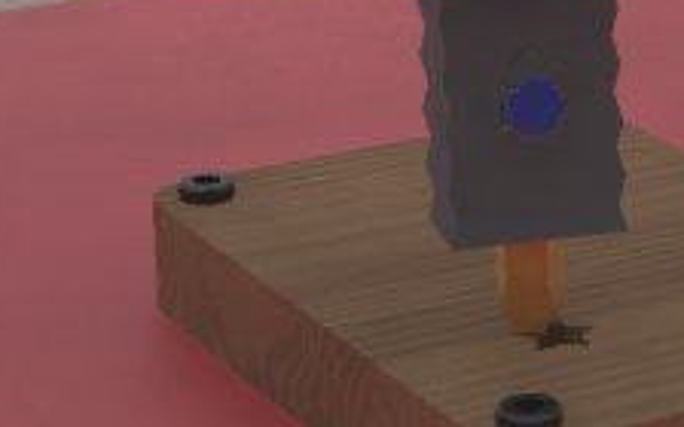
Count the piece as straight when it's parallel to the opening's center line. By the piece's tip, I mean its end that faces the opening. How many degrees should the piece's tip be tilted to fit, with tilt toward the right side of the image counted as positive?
-3°
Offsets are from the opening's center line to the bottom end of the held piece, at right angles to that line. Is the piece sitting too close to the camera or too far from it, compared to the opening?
Too close
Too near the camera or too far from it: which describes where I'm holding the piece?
Too near the camera.
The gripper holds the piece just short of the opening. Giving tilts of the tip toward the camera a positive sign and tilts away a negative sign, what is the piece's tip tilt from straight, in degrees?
+5°
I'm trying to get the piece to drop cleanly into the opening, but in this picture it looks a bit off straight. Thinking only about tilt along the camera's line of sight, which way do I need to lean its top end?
Toward the camera
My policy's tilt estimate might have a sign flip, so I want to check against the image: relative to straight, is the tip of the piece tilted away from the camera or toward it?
The tip is tilted toward the camera.
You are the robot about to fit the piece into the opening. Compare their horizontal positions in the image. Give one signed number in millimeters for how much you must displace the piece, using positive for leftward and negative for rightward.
-2.3 mm
